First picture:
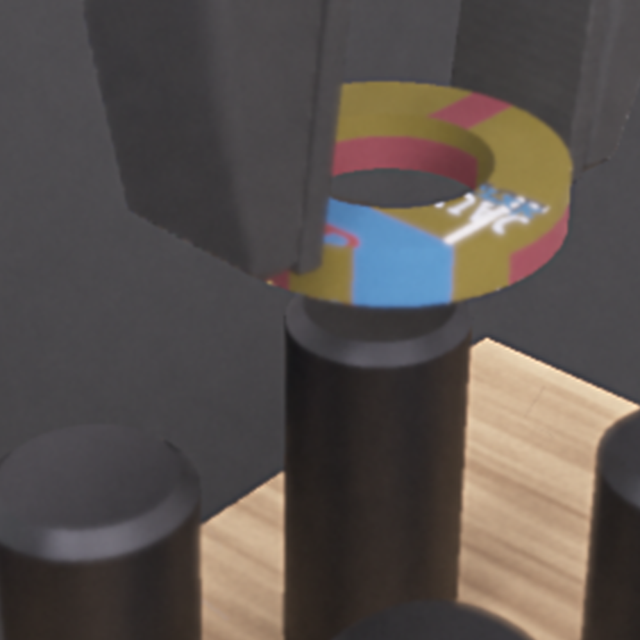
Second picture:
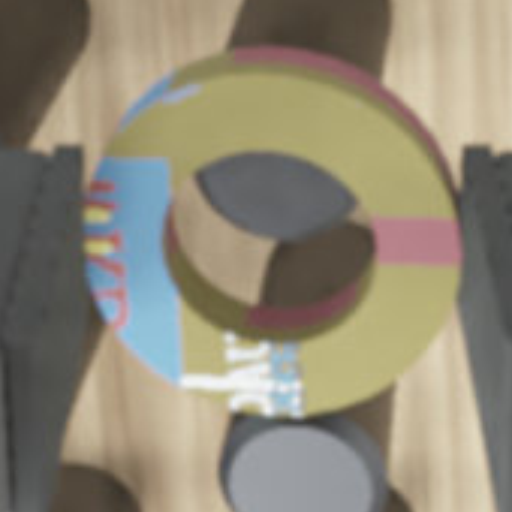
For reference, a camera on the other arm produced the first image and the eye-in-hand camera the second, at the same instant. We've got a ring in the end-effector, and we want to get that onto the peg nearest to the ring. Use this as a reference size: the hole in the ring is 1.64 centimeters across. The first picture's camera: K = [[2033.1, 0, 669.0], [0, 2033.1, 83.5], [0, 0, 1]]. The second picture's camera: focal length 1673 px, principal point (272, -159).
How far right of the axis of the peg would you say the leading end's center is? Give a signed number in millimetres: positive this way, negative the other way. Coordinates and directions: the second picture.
0.9
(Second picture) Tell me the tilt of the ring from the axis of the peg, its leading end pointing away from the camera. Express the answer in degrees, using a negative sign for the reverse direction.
0
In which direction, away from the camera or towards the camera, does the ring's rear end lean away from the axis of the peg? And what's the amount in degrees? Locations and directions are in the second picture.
0°
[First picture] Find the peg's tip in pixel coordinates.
(380, 301)
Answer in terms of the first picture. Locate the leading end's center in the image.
(390, 215)
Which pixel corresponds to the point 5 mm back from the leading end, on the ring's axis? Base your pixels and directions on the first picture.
(392, 160)
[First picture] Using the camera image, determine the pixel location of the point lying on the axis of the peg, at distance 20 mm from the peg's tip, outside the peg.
(386, 80)
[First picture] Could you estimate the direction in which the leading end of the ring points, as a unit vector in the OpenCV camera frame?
[-0.08, 0.90, 0.42]
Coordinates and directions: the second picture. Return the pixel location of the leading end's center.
(276, 215)
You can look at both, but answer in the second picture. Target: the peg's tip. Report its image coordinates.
(277, 167)
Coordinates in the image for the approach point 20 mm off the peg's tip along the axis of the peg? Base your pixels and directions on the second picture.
(243, 301)
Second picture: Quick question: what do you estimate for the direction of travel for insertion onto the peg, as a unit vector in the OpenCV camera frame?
[0.12, -0.29, 0.95]
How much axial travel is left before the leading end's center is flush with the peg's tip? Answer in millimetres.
7.7 mm
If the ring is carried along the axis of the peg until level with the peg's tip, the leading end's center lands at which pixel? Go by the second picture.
(288, 168)
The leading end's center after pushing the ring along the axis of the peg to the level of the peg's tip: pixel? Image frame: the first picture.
(387, 297)
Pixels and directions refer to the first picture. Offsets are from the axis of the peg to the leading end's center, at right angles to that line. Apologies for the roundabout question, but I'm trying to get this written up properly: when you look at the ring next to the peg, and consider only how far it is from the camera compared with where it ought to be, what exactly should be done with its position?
Move it closer to the camera
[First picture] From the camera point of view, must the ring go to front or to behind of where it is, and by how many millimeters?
To front, 0.6 mm
